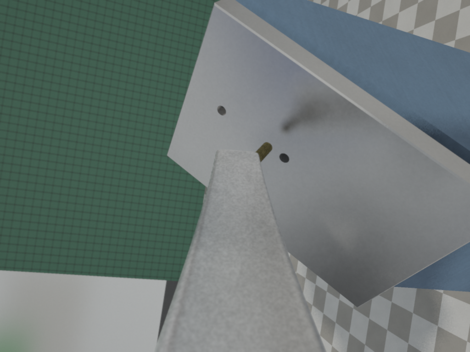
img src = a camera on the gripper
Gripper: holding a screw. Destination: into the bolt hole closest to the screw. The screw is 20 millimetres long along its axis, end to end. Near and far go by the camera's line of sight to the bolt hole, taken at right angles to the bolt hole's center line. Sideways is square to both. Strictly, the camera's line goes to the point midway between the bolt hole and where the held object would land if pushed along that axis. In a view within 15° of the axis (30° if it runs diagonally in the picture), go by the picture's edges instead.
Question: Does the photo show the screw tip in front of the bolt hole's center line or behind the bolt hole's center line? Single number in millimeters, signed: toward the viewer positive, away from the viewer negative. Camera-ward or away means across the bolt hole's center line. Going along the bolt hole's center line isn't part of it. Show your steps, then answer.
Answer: Tip at (267, 146), bolt hole at (284, 158)
Gap along the axis ≈ 5.3 mm
Pushed straight in, it lands at (276, 137)
Its miss has a component of 9.8 px toward the viewer
Scale that way ≈ 2.66 px/mm
Offset = 9.8 / 2.66 = 3.7 mm
=> 3.7

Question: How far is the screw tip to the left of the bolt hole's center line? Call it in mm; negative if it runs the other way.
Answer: 5.6
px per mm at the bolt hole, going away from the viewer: 2.6
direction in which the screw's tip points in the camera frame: [0.50, -0.53, 0.69]
